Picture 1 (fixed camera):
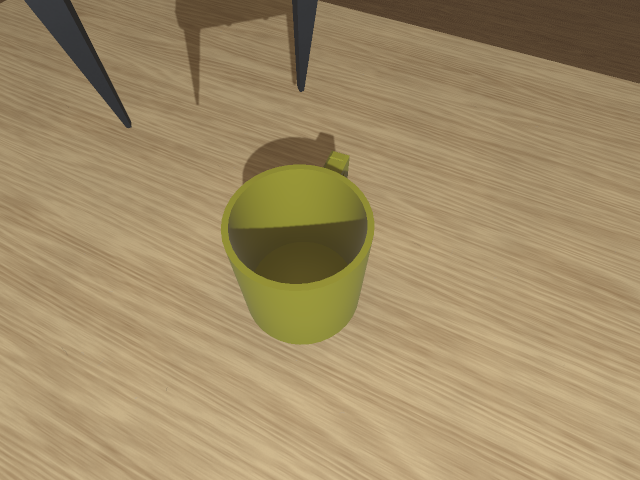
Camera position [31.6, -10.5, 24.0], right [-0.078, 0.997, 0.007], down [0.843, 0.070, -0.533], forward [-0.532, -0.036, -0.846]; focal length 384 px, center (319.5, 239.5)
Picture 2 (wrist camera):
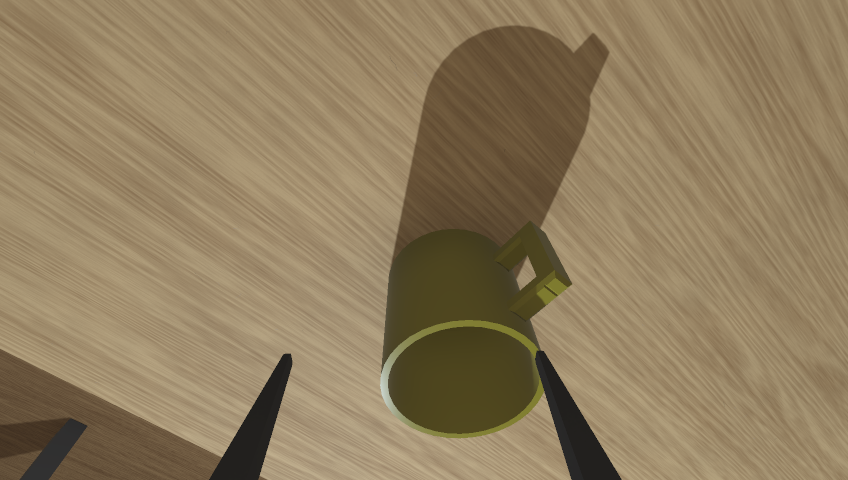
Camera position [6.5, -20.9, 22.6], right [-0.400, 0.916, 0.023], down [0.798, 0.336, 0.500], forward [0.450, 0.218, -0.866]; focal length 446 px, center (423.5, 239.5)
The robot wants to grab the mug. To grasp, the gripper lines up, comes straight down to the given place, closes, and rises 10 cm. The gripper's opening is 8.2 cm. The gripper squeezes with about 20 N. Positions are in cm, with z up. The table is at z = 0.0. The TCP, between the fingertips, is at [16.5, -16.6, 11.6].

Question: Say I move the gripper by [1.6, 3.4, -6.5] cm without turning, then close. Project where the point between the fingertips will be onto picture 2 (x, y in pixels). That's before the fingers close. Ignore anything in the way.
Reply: [465, 303]

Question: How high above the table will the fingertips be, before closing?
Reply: 5.1 cm

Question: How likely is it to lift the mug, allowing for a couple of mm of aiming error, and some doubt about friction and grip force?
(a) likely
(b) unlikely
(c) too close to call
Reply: a
